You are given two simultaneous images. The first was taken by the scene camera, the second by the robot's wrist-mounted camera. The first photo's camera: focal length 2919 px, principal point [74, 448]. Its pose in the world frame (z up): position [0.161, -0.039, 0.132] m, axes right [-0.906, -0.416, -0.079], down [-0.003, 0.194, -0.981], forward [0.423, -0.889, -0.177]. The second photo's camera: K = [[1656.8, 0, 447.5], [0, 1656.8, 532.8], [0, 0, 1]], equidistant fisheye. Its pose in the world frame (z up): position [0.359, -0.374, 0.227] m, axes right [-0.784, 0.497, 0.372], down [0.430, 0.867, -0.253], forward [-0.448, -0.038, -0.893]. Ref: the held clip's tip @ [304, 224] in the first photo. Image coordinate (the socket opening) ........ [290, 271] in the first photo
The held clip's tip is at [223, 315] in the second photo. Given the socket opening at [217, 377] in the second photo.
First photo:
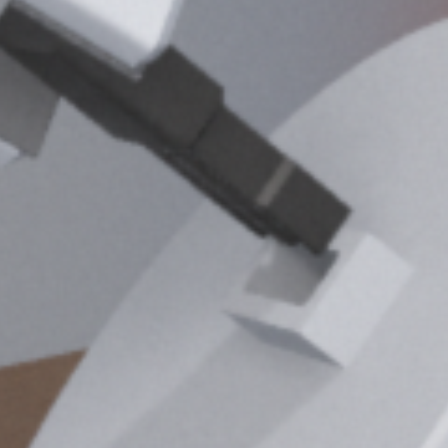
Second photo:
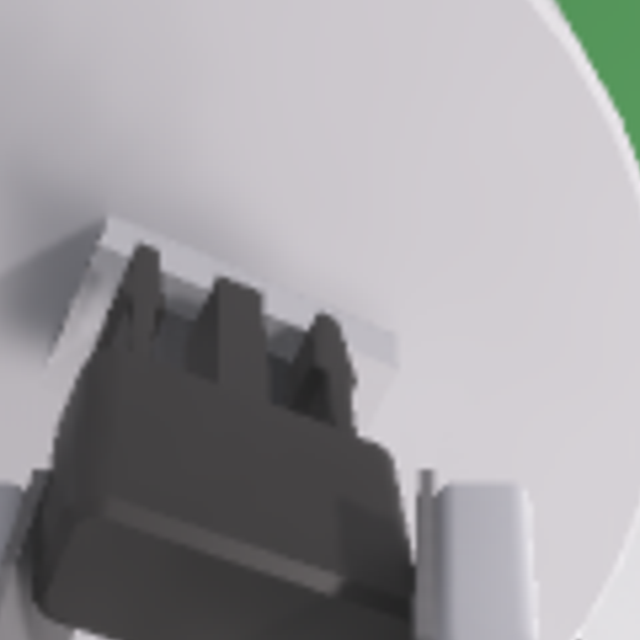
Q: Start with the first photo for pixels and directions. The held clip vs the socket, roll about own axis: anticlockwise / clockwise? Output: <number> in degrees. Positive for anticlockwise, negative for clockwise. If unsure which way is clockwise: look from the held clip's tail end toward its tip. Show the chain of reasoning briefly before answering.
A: Across its tip, its midline runs from [288, 247] to [321, 200]
Matched to the socket, that would run from [288, 247] to [321, 200]
So it's rolled about 0°
Answer: 0
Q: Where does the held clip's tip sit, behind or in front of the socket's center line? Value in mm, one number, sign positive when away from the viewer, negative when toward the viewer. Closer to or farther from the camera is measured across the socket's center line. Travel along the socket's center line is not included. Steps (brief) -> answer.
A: The first photo: tip at [304, 224], socket at [290, 271]
The second photo: tip at [223, 315], socket at [217, 377]
Let g be the gap along the axis, d the offset away from the first photo's camera, and s the offset downward in the first photo
s ≈ -6.2 mm
In the first photo it looks 2.4 mm out along the axis: 0.94 g + 0.35 d = 2.4
In the second photo it looks -0.3 mm across the axis (right is positive): -0.91 d - 0.41 s = -0.3
Solving: g = 1.4 mm, d = 3.1 mm
Answer: 3.1
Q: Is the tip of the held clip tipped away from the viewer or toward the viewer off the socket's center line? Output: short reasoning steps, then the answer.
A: If it were straight, the held clip would be seen about 70° from end-on
It's seen about 66° from end-on
Its tail end leans 70 - 66 = 4° toward the viewer, so its tip points away from the viewer
Answer: Away
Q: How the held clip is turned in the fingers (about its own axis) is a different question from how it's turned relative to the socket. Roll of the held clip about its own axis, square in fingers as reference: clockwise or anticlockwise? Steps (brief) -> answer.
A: Across its tip, its midline runs from [288, 247] to [321, 200]
Square in the fingers, that would run from [295, 246] to [313, 201]
So it's rolled about 27° clockwise
Answer: Clockwise
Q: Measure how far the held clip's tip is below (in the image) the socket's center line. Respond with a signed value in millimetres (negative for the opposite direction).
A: -6.2
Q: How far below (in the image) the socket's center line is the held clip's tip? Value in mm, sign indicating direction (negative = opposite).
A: -6.2
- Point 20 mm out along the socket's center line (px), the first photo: [177, 185]
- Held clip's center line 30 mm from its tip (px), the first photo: [141, 93]
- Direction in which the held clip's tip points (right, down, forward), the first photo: [0.74, 0.54, 0.40]
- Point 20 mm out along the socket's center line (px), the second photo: [201, 478]
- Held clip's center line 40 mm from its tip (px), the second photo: [229, 553]
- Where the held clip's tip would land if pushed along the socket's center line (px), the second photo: [224, 309]
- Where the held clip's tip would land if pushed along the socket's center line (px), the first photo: [312, 230]
